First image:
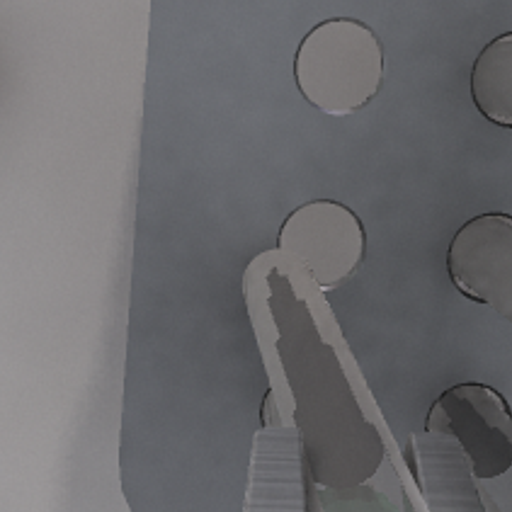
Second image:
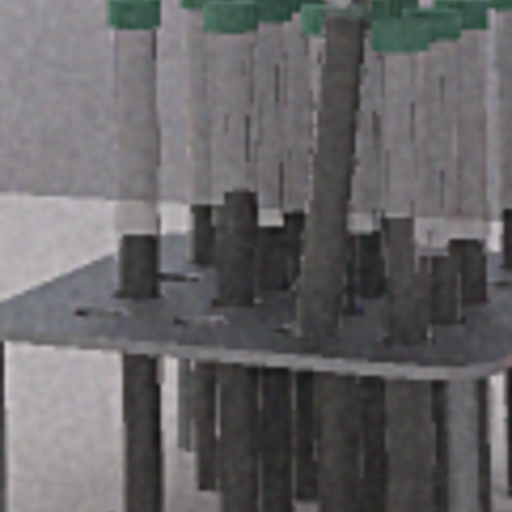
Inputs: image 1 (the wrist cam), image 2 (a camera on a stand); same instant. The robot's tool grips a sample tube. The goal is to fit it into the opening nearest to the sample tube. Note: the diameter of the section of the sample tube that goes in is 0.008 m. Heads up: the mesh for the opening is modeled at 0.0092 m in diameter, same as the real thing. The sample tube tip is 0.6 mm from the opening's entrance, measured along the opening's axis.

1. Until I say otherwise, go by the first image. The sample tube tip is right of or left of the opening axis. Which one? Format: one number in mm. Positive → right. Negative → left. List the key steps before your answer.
Tip at (277, 282), opening at (321, 245)
Gap along the axis ≈ 0.6 mm
Pushed straight in, it lands at (277, 281)
Its miss has a component of 43.4 px left
Scale that way ≈ 9.02 px/mm
Offset = 43.4 / 9.02 = 4.8 mm
So: -4.8
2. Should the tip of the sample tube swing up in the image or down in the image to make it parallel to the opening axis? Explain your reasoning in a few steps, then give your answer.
Tip at (277, 282)
50 mm back along its center line: (334, 430)
If it were straight, that would be at (312, 366)
The difference has a component of 64.1 px down in the image
At about 12.03 px/mm, that's 64.1 / 12.03 = 5.3 mm
Its tail end leans asin(5.3 / 50) = 6° that way, so its tip points up in the image
So: Down
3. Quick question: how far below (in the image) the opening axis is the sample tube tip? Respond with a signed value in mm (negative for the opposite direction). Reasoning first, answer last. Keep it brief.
Tip at (277, 282), opening at (321, 245)
Gap along the axis ≈ 0.6 mm
Pushed straight in, it lands at (277, 281)
Its miss has a component of 36.5 px down in the image
Scale that way ≈ 9.1 px/mm
Offset = 36.5 / 9.1 = 4.0 mm
So: +4.0
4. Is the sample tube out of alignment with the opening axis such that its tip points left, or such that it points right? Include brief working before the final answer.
Tip at (277, 282)
50 mm back along its center line: (334, 430)
If it were straight, that would be at (312, 366)
The difference has a component of 25.2 px right
At about 12.24 px/mm, that's 25.2 / 12.24 = 2.1 mm
Its tail end leans asin(2.1 / 50) = 2° that way, so its tip points left
So: Left
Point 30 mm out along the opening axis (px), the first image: (348, 282)
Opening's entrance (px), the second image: (302, 329)
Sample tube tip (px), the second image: (317, 333)
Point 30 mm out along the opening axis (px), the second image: (298, 157)
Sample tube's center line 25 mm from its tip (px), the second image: (331, 189)
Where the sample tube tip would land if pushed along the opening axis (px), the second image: (317, 336)
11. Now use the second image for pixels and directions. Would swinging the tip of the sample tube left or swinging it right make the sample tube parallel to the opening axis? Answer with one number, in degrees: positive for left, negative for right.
-7
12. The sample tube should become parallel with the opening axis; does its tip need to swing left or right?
Right
